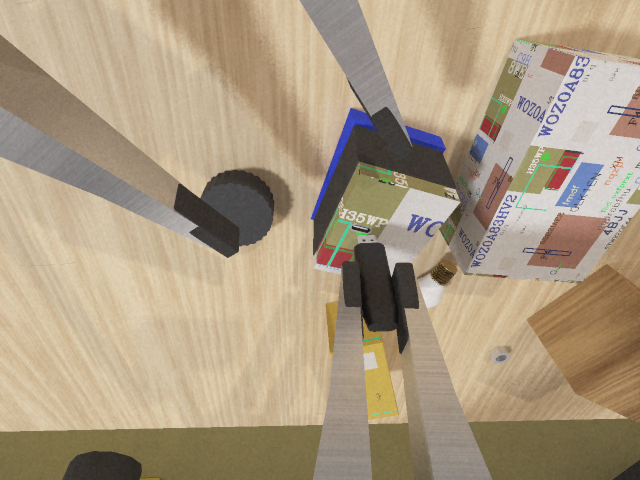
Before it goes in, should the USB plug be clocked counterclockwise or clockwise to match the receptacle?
clockwise
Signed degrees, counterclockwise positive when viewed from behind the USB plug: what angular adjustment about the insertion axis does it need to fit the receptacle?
-17.4
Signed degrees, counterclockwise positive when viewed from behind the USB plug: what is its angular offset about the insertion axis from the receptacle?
+17.4
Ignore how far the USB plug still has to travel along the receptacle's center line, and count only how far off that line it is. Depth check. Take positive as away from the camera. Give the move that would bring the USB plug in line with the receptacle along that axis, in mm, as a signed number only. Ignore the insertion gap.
-2
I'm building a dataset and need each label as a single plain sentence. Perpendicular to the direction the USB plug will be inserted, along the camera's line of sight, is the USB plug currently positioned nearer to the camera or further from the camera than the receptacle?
It is positioned further from the camera.
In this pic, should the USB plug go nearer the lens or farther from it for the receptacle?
Nearer
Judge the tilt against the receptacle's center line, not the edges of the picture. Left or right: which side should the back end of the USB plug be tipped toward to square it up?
Left
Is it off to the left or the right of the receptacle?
right
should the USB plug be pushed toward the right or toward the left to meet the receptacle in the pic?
toward the left
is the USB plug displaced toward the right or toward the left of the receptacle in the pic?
toward the right
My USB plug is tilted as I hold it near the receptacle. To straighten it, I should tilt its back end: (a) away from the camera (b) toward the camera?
b
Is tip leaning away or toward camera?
toward
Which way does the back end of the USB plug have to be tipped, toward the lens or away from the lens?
Toward the lens
